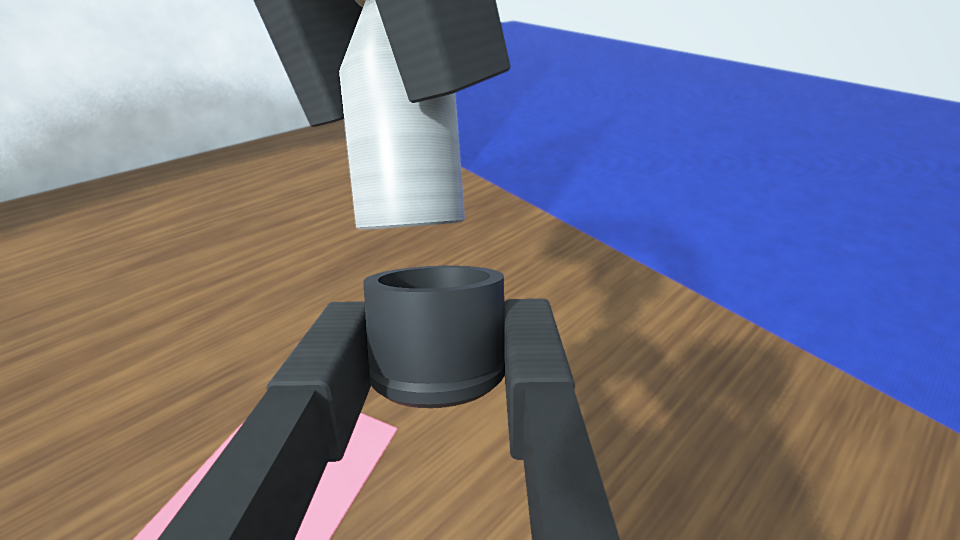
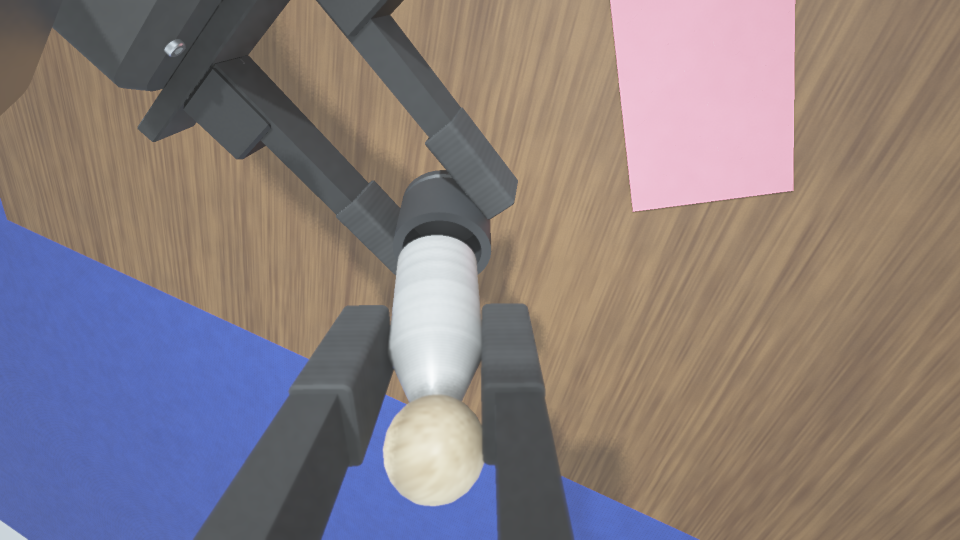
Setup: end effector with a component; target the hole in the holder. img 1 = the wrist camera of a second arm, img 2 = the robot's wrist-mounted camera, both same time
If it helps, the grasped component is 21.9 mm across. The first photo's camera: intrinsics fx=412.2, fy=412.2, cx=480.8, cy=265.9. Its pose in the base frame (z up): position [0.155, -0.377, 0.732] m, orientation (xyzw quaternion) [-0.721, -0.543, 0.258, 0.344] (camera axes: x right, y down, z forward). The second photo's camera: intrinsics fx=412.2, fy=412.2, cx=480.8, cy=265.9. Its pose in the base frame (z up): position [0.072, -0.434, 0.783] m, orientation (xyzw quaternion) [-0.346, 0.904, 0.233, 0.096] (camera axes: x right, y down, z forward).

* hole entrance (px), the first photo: (434, 276)
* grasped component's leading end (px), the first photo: (411, 225)
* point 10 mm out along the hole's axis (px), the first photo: (433, 231)
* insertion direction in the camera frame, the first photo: [0.02, 0.99, 0.16]
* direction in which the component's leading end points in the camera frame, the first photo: [0.07, 0.99, 0.12]
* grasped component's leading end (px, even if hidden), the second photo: (437, 263)
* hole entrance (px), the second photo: (442, 251)
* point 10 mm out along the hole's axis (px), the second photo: (440, 274)
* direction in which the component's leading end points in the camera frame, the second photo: [-0.07, -0.70, 0.71]
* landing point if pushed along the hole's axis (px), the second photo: (440, 236)
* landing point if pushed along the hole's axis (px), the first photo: (414, 281)
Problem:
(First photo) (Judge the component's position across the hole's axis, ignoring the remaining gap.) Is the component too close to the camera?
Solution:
Yes.
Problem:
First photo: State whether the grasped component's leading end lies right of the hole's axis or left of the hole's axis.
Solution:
left
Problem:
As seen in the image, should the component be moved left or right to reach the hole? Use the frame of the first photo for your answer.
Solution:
Right
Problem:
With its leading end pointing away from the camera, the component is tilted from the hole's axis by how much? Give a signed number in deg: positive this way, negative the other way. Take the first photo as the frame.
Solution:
-3
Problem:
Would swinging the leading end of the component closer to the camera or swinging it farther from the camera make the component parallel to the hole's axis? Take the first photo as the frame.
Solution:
farther
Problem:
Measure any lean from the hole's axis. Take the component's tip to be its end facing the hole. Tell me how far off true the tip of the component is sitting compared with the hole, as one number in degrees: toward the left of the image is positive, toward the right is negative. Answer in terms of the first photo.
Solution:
-3°
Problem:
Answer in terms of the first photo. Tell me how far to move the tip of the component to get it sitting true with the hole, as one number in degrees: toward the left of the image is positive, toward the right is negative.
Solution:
3°
